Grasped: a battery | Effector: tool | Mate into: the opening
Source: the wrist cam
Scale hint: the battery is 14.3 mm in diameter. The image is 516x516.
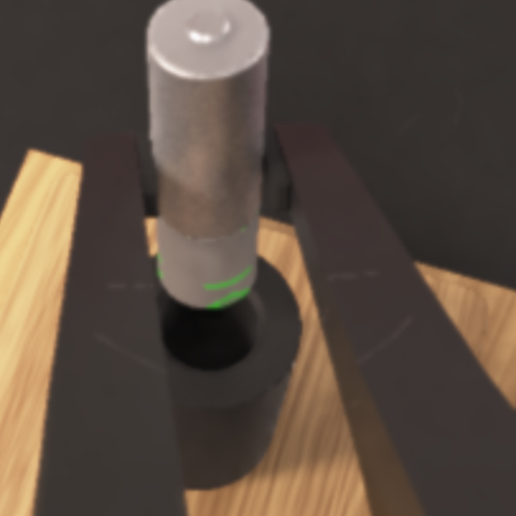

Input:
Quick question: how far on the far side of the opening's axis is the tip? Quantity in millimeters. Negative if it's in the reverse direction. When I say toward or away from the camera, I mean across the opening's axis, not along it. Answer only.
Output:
3

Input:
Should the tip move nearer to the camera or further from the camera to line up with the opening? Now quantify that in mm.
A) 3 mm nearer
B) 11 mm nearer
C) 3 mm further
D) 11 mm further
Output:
A

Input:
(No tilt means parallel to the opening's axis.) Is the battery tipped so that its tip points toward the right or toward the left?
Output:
Its tip points toward the right.

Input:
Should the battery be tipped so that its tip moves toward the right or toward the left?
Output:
Its tip should move toward the left.

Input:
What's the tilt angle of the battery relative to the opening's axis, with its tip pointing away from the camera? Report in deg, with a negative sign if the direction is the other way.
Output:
-9
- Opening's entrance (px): (208, 321)
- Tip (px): (207, 268)
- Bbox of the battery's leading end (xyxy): [158, 229, 256, 309]
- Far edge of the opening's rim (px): (214, 276)
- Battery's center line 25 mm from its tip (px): (207, 162)
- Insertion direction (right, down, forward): [0.08, 0.46, 0.88]
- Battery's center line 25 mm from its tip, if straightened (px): (217, 188)
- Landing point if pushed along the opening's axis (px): (203, 299)
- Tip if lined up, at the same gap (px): (212, 290)
